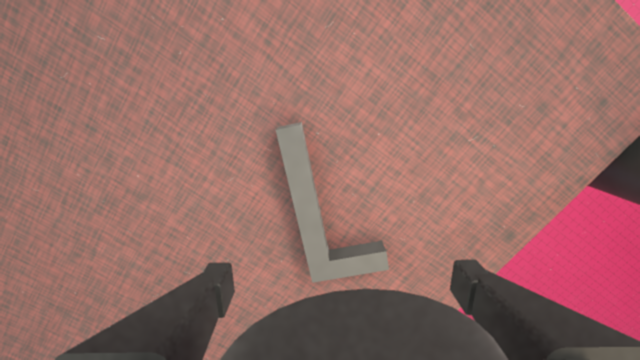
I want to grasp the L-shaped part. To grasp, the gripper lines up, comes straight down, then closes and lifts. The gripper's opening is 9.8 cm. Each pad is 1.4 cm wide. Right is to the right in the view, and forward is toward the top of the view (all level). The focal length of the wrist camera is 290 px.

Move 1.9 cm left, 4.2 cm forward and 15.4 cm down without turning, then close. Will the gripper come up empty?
No.

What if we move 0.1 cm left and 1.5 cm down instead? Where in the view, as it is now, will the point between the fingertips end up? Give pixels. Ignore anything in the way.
[338, 257]

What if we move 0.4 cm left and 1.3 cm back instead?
[332, 299]
